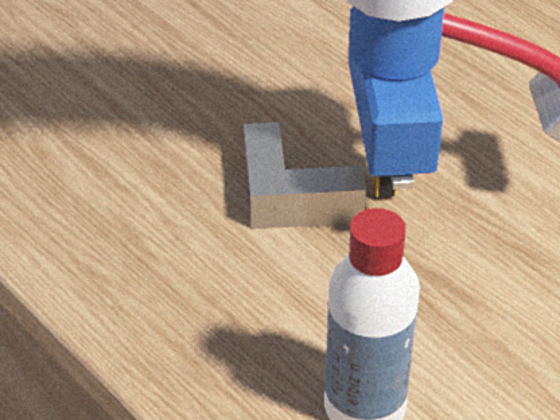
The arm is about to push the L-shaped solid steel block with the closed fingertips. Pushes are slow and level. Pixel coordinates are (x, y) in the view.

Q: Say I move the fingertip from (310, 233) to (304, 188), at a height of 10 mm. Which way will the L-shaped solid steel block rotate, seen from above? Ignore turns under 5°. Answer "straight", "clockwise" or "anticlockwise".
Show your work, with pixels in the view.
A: In the view, it goes mostly up.
The center of mass is at (289, 183). Projected to the push's height, it's at (289, 188).
The push's line passes right of the center of mass.
Pushing up, right of the center of mass, turns it counterclockwise.
Answer: anticlockwise
